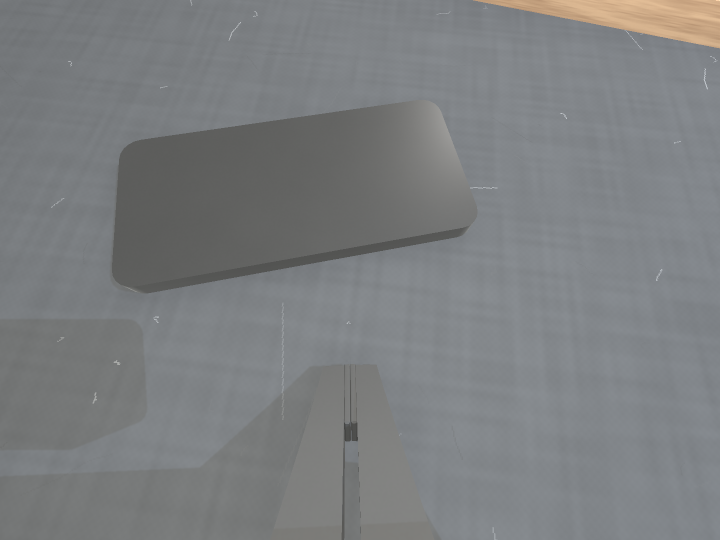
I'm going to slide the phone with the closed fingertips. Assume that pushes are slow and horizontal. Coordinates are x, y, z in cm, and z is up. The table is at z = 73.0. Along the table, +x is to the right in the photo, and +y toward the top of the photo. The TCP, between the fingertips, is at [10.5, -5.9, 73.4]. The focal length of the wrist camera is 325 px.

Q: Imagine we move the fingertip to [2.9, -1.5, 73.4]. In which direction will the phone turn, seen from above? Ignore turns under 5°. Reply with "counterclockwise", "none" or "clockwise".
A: clockwise
